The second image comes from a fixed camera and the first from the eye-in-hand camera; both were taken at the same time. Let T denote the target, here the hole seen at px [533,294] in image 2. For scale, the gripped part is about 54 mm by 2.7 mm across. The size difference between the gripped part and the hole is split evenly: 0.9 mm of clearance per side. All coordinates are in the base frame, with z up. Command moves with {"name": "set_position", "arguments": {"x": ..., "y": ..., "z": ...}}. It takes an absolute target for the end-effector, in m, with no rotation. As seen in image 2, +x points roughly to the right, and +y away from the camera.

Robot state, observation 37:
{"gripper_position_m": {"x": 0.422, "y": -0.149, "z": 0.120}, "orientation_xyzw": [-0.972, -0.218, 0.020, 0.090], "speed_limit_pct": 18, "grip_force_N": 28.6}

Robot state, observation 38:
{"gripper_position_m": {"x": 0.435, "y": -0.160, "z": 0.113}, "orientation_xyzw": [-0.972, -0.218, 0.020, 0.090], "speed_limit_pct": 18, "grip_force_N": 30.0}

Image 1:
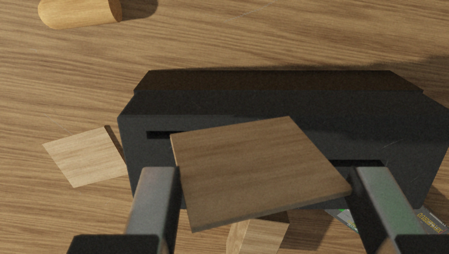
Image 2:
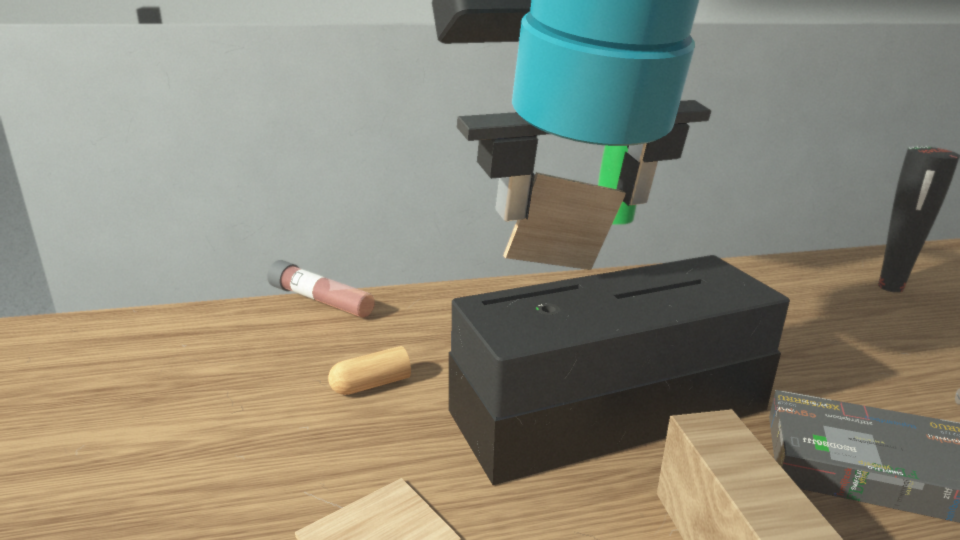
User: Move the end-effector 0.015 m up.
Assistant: {"name": "set_position", "arguments": {"x": 0.435, "y": -0.160, "z": 0.128}}
